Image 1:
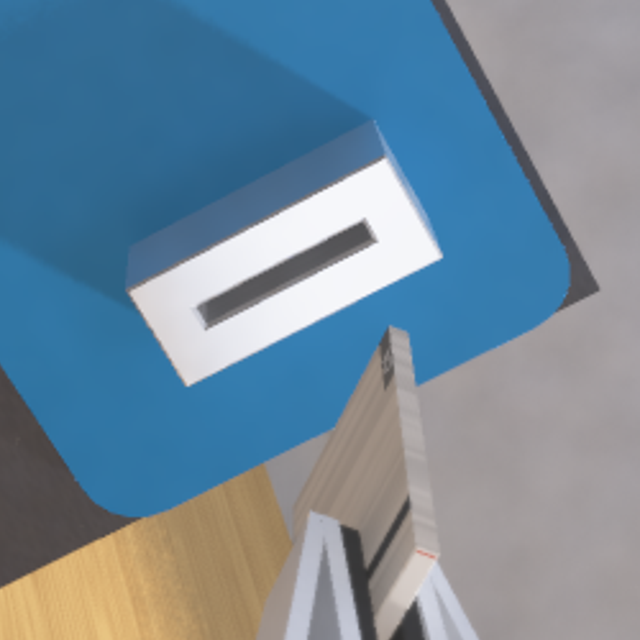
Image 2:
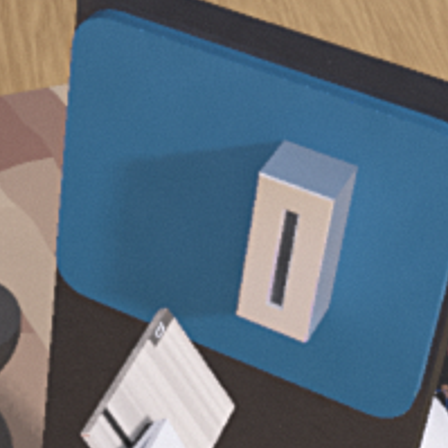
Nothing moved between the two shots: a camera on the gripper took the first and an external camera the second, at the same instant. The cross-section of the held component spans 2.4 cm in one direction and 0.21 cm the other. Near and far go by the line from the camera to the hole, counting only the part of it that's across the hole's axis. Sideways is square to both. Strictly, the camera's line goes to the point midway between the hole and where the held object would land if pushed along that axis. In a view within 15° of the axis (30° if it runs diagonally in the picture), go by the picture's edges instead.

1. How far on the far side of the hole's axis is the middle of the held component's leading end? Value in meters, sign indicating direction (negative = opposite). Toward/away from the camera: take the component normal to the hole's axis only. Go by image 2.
-0.0046
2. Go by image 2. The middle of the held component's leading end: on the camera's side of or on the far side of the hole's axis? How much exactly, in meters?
Camera's side, 0.0046 m
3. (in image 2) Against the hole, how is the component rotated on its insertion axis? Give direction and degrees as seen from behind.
Anticlockwise 38°
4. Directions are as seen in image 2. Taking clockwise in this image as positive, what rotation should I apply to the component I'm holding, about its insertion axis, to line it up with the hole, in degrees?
+38°
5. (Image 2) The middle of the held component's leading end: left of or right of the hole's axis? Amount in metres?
Left, 0.0025 m
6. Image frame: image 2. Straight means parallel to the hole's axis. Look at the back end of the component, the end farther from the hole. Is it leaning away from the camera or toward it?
Away
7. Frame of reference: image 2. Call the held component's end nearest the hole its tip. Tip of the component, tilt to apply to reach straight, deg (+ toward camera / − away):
-4°
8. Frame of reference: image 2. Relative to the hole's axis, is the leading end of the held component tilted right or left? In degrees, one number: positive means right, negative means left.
-4
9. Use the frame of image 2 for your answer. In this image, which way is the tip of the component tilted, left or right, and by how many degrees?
Left, 4 degrees
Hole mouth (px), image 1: (284, 274)
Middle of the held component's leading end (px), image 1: (348, 421)
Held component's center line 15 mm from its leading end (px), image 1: (355, 520)
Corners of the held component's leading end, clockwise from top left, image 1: (388, 324), (408, 331), (310, 513), (292, 506)
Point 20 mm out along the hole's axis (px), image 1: (294, 349)
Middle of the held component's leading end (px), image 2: (197, 358)
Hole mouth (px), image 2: (282, 260)
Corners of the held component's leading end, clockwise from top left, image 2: (159, 309), (167, 307), (235, 405), (226, 406)
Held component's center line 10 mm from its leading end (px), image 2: (175, 395)
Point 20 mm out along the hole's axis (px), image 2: (243, 315)
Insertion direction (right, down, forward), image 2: [0.45, -0.44, 0.78]
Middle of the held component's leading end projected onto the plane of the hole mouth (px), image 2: (282, 239)
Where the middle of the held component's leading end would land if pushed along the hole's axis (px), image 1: (316, 251)
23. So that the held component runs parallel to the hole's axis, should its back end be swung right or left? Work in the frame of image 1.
Right
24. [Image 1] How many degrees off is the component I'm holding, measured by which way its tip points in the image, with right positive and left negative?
4°
